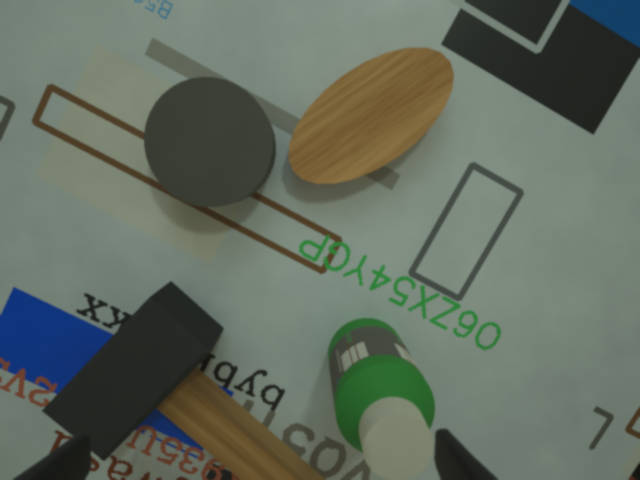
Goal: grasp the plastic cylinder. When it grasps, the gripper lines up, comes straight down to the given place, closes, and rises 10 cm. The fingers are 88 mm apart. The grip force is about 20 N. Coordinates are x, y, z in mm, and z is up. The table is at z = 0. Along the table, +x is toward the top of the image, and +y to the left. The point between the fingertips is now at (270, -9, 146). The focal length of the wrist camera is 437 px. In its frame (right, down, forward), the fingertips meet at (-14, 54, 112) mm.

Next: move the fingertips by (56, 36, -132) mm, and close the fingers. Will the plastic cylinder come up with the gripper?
No.

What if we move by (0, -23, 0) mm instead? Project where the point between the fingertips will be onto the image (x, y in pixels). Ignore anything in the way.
(355, 446)

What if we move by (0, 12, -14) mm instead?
(227, 420)
